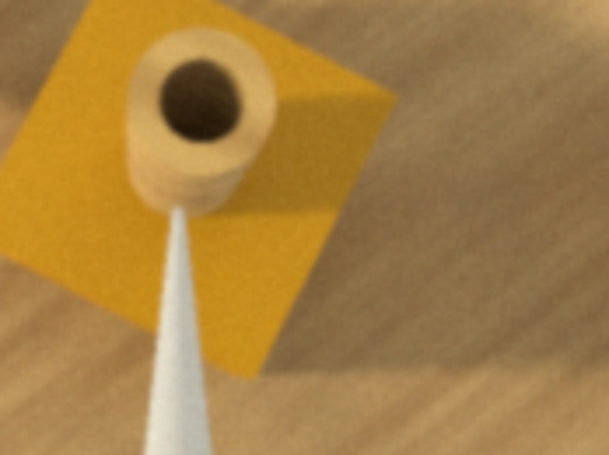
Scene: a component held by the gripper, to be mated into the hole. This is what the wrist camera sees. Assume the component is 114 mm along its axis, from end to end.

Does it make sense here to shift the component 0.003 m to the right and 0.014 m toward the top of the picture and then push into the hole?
Not yet. Tilt the component's tail end 29° toward the top of the picture, pivoting on its lower end. Then make that move, and push it straight in.
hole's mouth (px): (201, 101)
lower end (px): (178, 213)
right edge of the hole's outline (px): (245, 101)
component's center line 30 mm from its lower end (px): (178, 373)
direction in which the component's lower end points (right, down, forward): [0.00, -0.38, 0.92]

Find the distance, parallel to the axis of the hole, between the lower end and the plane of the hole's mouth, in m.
Hard to tell from nearly end-on: about 0.009 to 0.026 m. A look from the side would help.
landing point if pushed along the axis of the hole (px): (173, 229)
